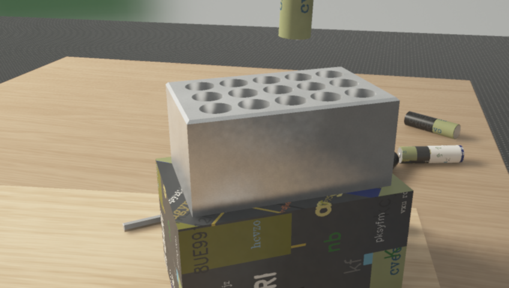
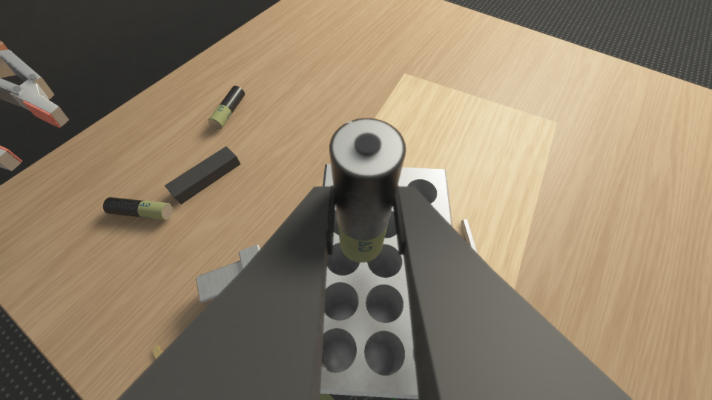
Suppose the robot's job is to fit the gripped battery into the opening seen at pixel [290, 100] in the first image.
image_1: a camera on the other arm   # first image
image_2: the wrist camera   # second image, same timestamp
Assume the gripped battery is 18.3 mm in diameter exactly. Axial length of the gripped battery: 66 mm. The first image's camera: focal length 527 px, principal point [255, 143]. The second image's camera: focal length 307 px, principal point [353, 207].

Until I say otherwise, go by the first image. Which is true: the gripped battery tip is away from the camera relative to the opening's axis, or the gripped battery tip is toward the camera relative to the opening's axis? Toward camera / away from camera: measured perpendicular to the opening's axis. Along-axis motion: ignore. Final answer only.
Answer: away
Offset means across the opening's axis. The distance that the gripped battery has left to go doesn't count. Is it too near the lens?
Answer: No
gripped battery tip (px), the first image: [294, 36]
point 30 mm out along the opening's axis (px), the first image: [291, 48]
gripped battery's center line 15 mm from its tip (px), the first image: [296, 10]
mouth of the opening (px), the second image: [342, 258]
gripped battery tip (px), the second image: [361, 242]
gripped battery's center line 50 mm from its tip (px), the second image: [365, 179]
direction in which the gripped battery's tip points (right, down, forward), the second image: [0.00, 0.45, 0.89]
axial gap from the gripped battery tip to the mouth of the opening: 34.5 mm
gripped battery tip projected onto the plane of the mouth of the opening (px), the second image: [359, 268]
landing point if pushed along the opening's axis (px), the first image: [293, 94]
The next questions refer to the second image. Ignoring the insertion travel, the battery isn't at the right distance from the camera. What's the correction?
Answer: Move it farther from the camera.
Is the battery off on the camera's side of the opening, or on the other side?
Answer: the camera's side
